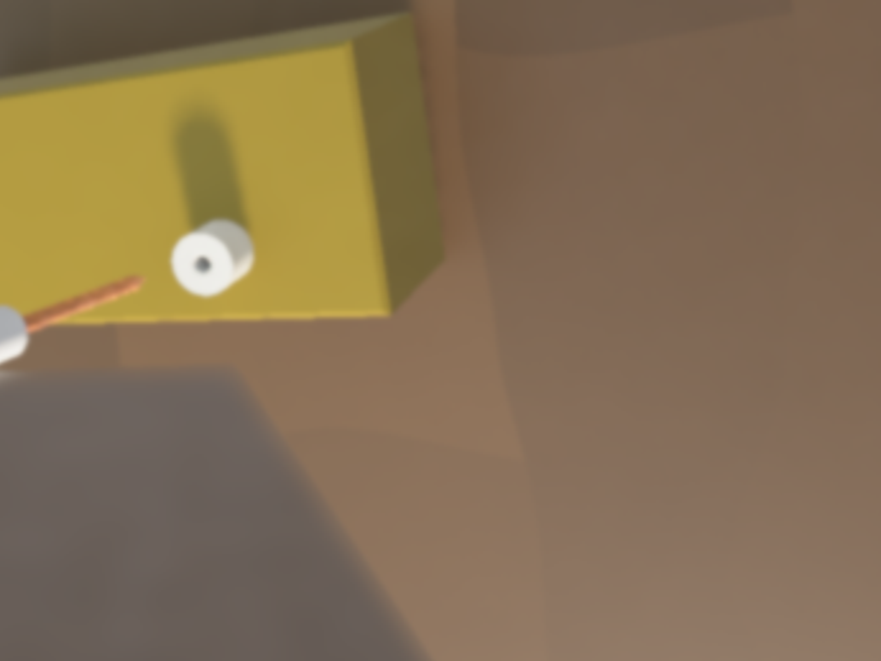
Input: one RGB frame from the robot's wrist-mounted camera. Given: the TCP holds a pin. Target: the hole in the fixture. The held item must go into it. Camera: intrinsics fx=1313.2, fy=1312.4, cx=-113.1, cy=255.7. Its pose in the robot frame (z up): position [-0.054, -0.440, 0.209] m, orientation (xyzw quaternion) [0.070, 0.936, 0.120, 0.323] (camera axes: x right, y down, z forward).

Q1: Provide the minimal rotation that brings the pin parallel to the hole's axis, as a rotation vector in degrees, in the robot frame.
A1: [-6, -2, 0]
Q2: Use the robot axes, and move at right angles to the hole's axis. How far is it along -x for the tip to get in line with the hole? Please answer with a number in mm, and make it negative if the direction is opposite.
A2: +3.3
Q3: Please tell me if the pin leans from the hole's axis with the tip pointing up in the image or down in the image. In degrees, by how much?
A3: 5° down
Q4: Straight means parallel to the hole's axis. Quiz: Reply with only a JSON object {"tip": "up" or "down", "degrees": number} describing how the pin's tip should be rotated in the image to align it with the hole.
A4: {"tip": "up", "degrees": 5}
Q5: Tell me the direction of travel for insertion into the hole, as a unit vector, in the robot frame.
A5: [0.00, 0.00, -1.00]
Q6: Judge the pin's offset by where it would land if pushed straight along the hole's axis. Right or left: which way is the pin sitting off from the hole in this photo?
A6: left
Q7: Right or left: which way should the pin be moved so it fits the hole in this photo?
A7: right
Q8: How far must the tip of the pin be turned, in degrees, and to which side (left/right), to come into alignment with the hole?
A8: 3 degrees, left
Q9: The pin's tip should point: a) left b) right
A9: a
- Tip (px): x=144, y=278
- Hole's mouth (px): x=202, y=264
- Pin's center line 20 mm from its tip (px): x=68, y=307
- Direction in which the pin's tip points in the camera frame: [0.63, -0.17, 0.75]
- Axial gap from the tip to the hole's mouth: 11.6 mm
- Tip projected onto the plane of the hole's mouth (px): x=179, y=255
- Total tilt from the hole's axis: 6°
